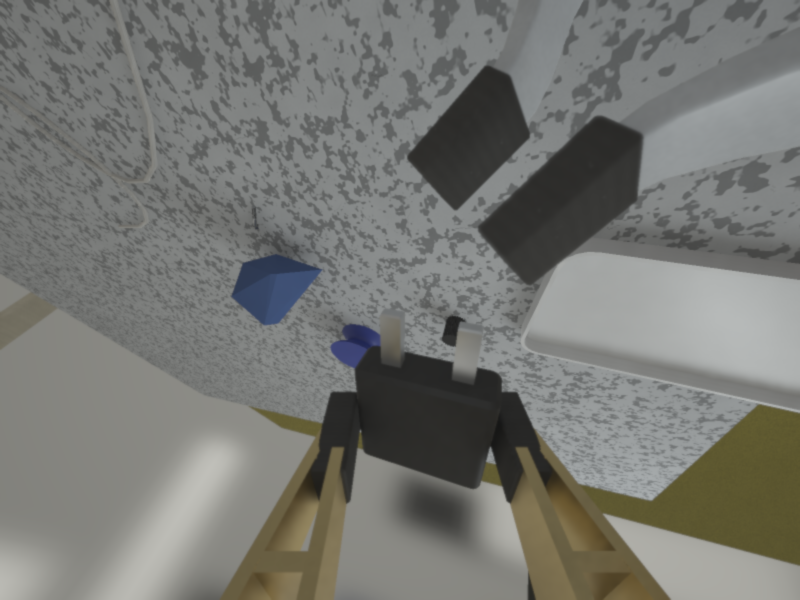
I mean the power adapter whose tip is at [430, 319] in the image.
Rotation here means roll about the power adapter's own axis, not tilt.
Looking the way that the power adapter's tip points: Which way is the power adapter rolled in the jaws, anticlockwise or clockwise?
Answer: Anticlockwise
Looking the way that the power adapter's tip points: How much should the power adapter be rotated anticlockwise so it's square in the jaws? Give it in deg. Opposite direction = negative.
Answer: -18
